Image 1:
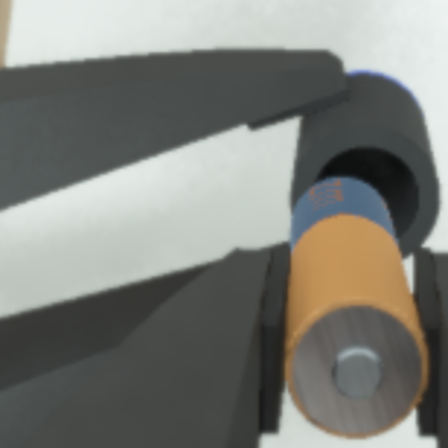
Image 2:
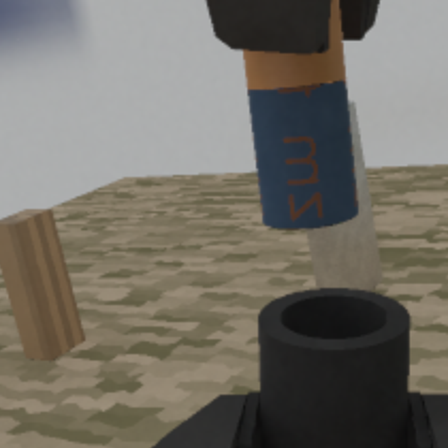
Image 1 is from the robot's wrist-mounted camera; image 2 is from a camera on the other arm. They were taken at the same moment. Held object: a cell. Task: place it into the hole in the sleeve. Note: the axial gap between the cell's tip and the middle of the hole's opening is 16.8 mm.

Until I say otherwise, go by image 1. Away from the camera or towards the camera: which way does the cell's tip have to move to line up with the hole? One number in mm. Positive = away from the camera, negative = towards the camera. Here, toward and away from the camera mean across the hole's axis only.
2.4
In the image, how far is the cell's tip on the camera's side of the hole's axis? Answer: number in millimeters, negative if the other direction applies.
2.4
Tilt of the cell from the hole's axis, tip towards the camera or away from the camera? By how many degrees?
6.4 degrees away
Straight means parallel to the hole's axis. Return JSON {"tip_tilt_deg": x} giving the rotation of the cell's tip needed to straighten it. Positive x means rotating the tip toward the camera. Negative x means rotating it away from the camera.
{"tip_tilt_deg": 6.4}
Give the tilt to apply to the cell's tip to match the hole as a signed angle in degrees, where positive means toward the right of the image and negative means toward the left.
+2.3°
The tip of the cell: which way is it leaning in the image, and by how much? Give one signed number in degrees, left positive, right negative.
2.3°
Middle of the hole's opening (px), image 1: (365, 198)
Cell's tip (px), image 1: (340, 226)
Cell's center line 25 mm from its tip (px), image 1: (347, 285)
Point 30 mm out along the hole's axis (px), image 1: (369, 282)
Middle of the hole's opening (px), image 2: (334, 316)
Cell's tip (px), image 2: (311, 219)
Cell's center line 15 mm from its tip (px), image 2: (300, 118)
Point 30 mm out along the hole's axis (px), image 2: (333, 127)
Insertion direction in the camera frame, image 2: [0.00, 0.96, 0.26]
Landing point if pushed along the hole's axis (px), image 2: (312, 323)
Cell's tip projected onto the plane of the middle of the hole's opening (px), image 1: (341, 184)
